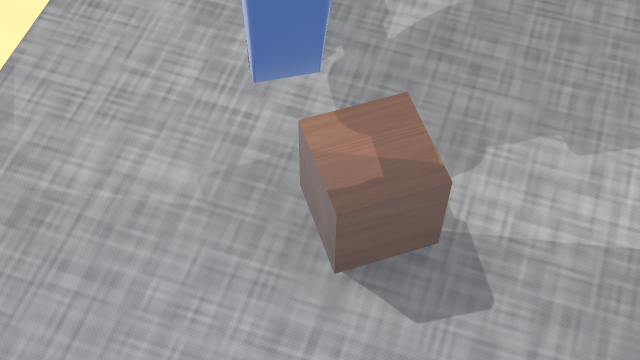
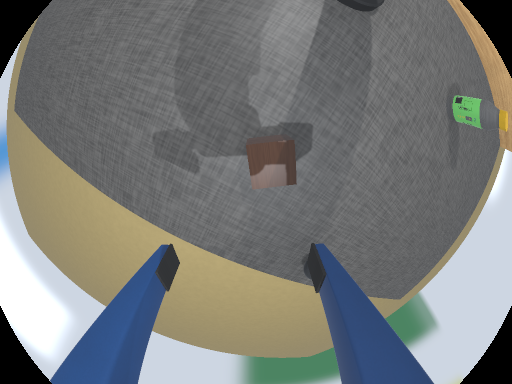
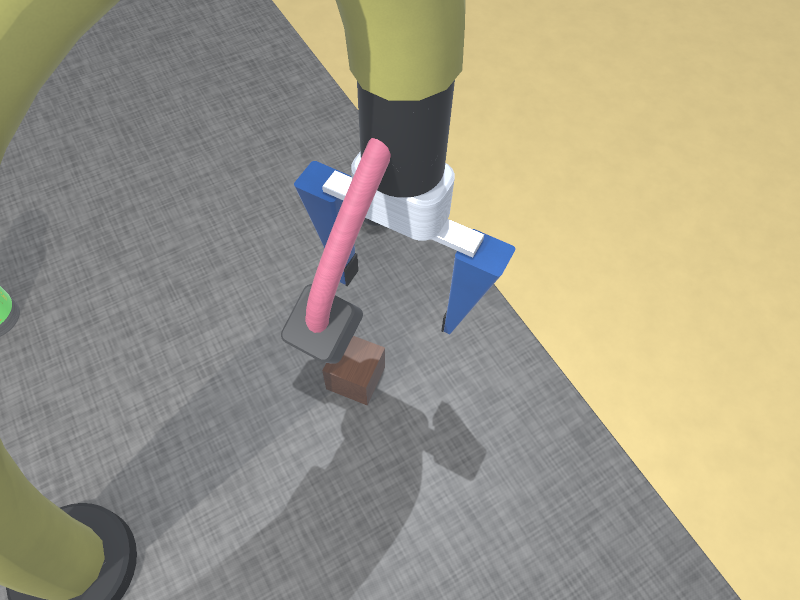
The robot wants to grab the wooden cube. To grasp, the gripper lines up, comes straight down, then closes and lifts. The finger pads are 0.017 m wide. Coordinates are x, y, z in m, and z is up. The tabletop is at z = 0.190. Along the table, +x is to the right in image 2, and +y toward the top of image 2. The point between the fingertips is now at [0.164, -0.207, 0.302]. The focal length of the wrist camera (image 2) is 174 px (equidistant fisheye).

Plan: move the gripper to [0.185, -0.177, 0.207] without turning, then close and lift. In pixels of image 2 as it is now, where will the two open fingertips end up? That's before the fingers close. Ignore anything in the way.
[226, 162] and [307, 161]

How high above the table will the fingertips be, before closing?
0.017 m

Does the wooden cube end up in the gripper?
Yes

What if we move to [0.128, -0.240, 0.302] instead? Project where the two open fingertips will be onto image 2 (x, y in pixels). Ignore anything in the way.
[149, 276] and [250, 286]

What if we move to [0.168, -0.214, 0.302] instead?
[184, 261] and [312, 259]

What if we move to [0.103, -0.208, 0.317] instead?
[101, 256] and [202, 274]

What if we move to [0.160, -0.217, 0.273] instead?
[187, 236] and [292, 235]
